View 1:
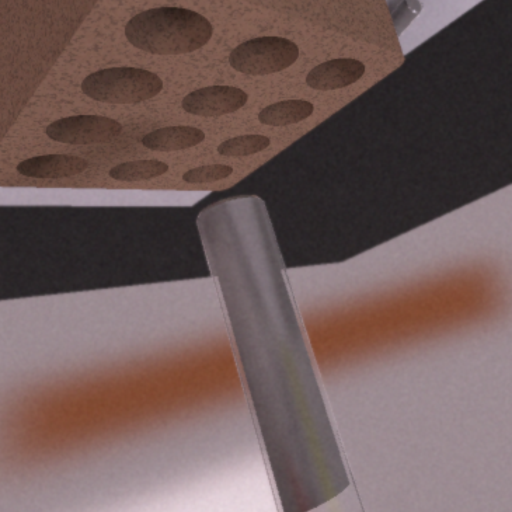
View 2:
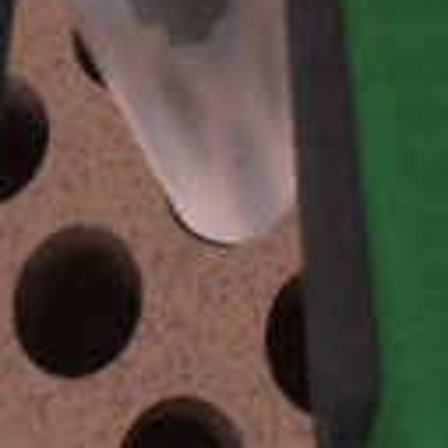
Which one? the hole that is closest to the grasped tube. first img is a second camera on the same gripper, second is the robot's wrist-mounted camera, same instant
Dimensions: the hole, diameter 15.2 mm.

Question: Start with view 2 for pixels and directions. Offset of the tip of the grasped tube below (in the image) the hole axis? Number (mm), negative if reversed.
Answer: 3.8
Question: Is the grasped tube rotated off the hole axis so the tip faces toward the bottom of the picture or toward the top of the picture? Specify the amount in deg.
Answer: 0°
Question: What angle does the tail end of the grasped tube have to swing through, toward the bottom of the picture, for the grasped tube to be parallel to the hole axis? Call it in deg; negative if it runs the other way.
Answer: 0
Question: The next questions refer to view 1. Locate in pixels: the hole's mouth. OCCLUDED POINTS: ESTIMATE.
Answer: (215, 101)
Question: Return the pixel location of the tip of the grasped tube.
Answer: (229, 208)
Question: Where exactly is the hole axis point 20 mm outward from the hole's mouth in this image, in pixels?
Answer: (229, 177)
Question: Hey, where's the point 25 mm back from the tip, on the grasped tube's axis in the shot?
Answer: (263, 318)
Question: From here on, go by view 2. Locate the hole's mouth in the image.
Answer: (224, 174)
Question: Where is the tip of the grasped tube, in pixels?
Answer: (233, 164)
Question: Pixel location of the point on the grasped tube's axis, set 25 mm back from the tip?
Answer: (218, 112)
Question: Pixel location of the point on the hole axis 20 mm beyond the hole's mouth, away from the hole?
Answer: (232, 141)
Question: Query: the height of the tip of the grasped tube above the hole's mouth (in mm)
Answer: 28.6
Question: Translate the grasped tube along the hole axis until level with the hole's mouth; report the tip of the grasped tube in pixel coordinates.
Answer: (221, 210)
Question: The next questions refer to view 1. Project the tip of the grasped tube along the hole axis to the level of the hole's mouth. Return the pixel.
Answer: (209, 94)
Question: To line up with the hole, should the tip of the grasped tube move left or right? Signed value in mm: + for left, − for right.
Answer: -1.0
